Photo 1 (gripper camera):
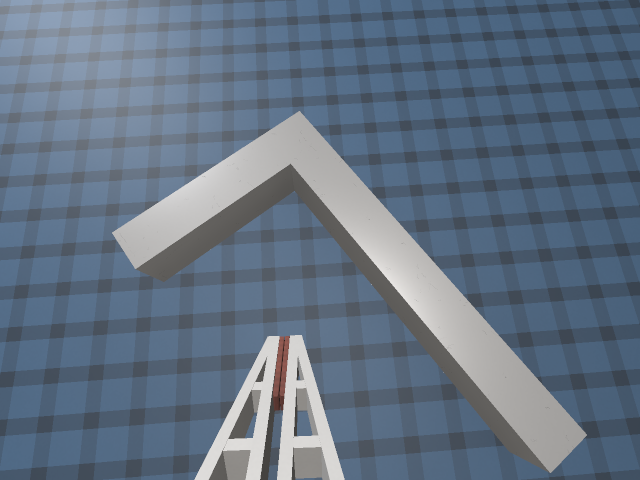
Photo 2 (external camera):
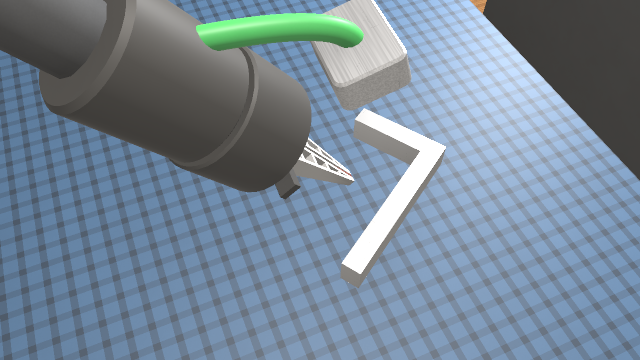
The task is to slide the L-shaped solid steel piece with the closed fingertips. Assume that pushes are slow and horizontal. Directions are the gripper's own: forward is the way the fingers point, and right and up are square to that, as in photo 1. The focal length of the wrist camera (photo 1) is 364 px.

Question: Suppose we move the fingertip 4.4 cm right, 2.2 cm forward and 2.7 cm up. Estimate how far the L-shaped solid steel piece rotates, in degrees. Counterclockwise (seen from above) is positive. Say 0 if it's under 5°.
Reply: 18

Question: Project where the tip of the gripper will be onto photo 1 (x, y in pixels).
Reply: [411, 234]

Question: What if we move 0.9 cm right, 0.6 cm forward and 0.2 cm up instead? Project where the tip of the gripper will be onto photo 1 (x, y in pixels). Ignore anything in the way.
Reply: [312, 325]

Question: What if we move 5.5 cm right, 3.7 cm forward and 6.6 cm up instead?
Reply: [438, 115]
